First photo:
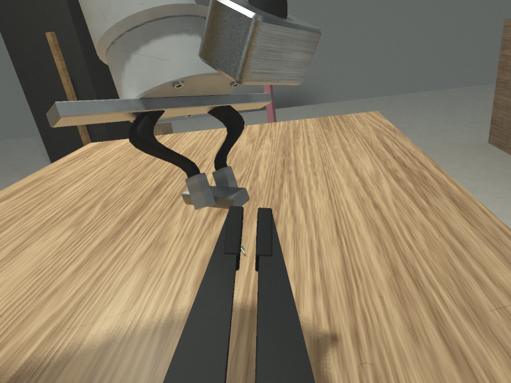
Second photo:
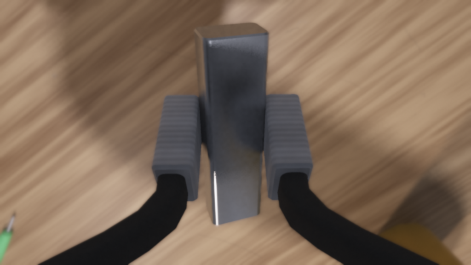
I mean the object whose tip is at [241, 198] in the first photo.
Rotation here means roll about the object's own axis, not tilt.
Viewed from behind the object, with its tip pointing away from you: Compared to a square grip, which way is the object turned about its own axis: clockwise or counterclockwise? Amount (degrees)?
clockwise, 17 degrees
